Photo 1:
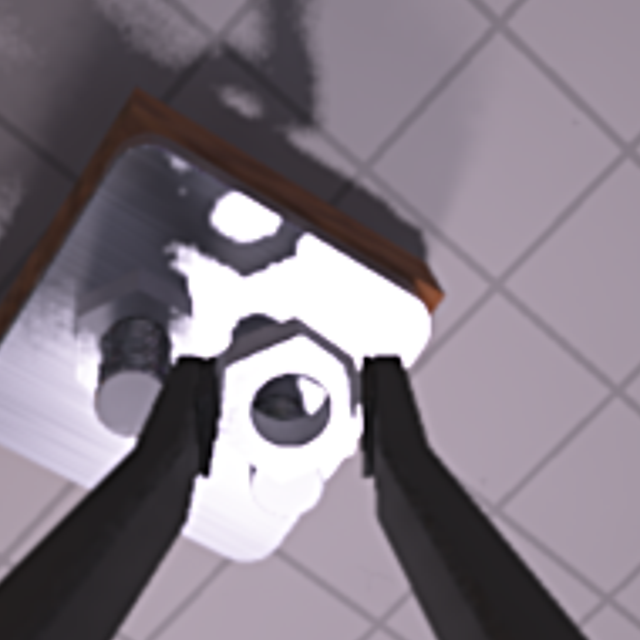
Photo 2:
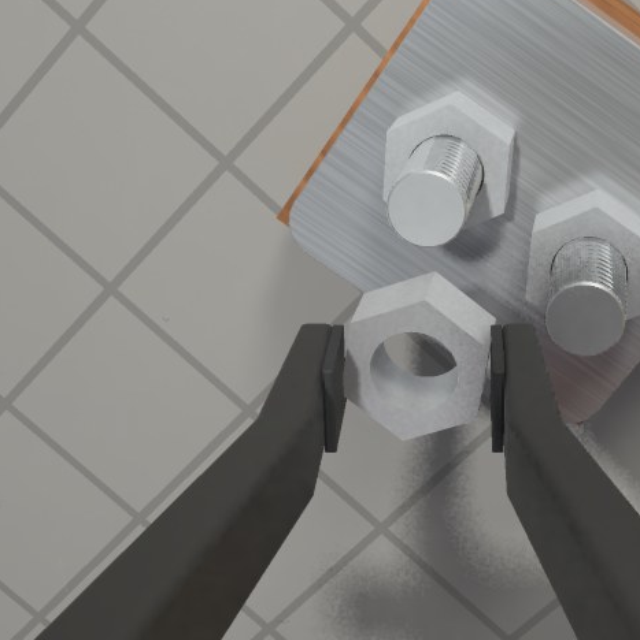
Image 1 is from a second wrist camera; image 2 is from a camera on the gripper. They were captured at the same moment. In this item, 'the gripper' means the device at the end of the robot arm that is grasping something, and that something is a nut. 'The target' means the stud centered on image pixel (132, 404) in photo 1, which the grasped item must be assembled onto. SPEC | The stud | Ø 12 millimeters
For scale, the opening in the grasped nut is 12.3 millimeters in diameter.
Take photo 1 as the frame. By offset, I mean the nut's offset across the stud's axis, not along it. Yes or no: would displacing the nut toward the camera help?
No

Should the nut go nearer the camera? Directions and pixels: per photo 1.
No
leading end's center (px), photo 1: [285, 383]
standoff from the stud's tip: 0.0024 m
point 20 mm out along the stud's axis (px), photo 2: [580, 378]
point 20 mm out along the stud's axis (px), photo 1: [127, 471]
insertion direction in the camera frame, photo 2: [0.12, -0.32, 0.94]
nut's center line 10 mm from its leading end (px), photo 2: [414, 371]
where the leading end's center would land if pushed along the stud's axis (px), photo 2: [427, 333]
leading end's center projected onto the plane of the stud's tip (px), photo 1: [284, 376]
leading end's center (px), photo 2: [424, 339]

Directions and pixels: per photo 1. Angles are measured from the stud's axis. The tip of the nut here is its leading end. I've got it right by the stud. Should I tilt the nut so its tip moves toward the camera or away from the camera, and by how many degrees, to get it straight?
Tip toward the camera, 3°

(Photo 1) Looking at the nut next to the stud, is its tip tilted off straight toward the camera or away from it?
Its tip is tilted off away from the camera.
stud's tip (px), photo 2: [585, 320]
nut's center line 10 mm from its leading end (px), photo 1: [291, 410]
